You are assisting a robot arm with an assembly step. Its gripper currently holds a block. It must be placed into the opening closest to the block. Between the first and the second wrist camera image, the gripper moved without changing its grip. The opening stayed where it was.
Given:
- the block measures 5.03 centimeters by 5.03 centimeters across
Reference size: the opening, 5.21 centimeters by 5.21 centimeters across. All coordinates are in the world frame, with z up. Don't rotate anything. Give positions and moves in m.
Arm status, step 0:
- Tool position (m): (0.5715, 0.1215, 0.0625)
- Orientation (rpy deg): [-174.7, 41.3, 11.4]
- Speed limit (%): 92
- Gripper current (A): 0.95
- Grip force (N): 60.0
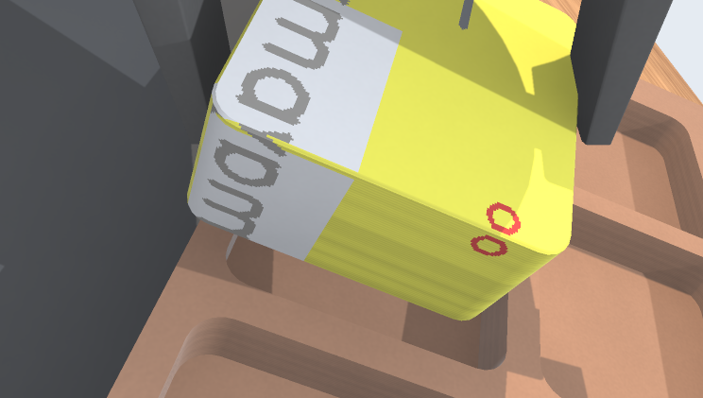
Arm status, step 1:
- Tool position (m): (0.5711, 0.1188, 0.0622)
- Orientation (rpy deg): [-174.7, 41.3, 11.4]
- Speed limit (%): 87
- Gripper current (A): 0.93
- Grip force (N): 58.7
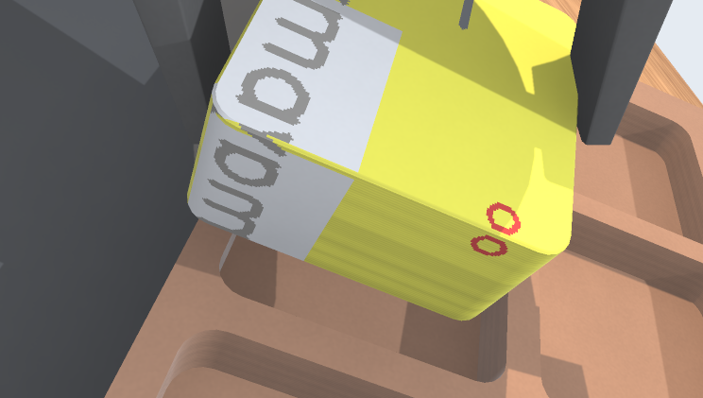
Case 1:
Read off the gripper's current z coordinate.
0.0622 m
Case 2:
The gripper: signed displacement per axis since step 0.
(-0.0004, -0.0027, -0.0003)
